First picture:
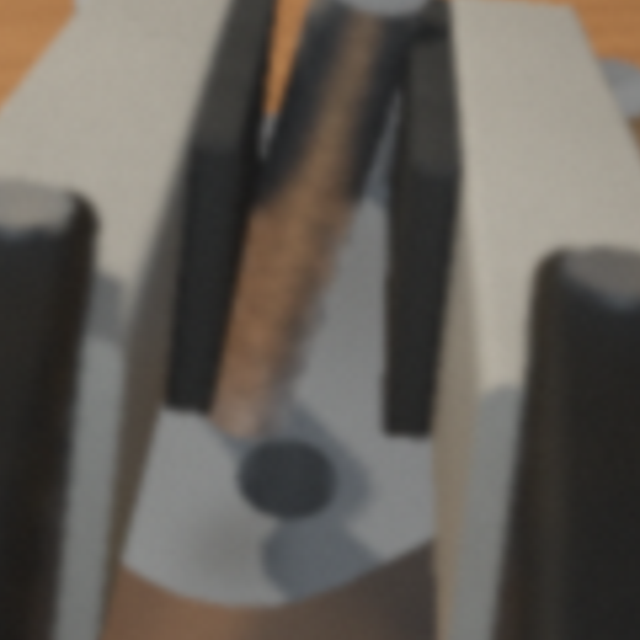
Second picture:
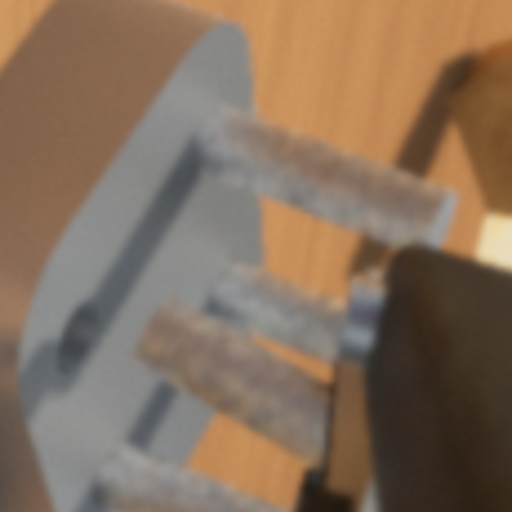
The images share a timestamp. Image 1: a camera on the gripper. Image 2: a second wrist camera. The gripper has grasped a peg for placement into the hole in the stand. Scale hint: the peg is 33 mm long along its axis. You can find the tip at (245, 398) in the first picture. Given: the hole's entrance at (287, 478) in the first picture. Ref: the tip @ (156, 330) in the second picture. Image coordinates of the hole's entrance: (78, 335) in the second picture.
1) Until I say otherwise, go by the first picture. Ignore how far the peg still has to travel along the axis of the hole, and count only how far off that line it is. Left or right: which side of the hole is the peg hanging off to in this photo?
left
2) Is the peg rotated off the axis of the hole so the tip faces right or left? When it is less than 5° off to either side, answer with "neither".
left
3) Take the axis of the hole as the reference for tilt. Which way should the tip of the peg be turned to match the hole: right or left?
Right
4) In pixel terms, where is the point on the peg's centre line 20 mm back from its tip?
(318, 159)
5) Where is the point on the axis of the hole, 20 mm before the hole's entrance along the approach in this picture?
(314, 242)
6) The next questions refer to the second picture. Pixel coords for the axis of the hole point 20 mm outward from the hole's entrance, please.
(290, 422)
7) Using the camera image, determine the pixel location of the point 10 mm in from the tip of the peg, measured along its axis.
(258, 389)
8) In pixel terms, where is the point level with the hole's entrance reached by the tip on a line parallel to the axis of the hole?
(84, 301)
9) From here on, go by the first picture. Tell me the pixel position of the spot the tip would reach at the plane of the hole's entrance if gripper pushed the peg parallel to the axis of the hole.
(237, 475)
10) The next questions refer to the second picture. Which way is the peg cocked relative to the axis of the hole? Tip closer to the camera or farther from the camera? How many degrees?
3° closer
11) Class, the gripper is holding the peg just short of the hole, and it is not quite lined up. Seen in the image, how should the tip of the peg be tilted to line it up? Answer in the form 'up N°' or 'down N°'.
down 8°
